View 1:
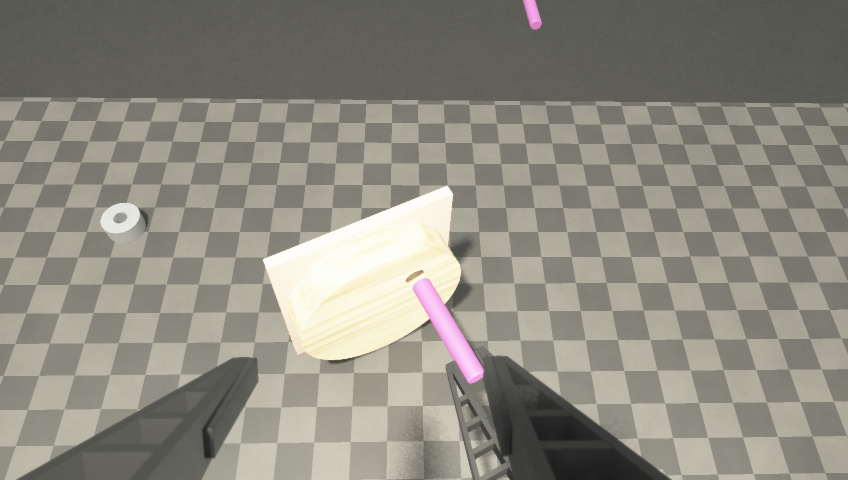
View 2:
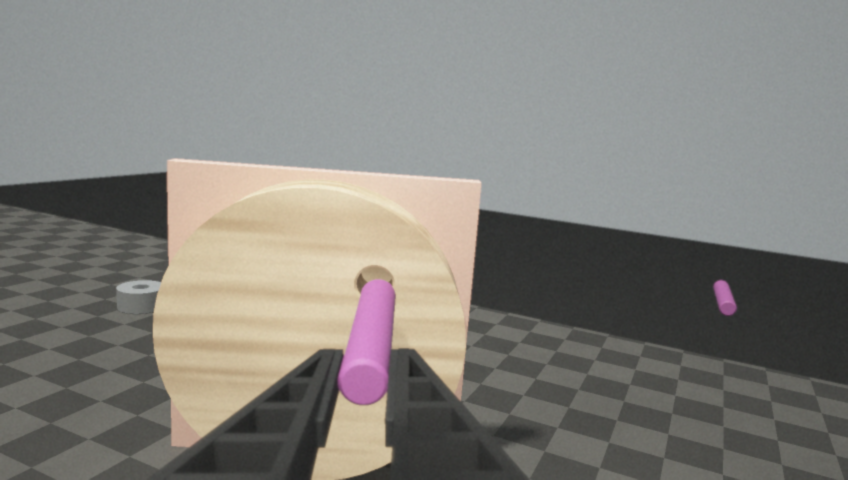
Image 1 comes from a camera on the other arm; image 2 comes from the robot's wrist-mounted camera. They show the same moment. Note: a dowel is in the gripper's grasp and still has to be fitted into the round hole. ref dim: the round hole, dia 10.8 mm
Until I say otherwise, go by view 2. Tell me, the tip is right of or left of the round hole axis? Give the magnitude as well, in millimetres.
2 mm right

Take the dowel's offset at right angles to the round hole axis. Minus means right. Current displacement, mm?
-2 mm

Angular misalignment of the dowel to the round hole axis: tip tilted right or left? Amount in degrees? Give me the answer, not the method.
0°

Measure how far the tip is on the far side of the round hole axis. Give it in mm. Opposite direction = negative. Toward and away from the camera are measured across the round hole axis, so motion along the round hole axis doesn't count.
2

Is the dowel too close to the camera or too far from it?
Too far

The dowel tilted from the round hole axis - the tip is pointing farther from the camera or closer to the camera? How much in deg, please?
0°

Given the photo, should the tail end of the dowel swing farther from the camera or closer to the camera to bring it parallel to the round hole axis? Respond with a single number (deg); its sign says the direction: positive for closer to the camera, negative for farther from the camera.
0
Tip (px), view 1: x=420, y=283
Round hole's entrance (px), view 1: x=415, y=277
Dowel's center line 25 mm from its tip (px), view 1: x=443, y=321
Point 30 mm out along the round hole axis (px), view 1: x=442, y=323
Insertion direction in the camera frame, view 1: [-0.47, -0.75, 0.47]
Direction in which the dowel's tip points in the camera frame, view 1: [-0.47, -0.75, 0.47]
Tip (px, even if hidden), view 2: x=378, y=295
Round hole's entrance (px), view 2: x=374, y=284
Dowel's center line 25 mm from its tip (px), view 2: x=373, y=325
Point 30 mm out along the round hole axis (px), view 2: x=367, y=319
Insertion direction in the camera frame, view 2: [-0.02, -0.22, 0.98]
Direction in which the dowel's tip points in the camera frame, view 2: [-0.02, -0.22, 0.98]
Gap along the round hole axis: 3 mm
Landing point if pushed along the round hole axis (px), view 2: x=379, y=292
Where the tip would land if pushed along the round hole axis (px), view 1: x=417, y=278
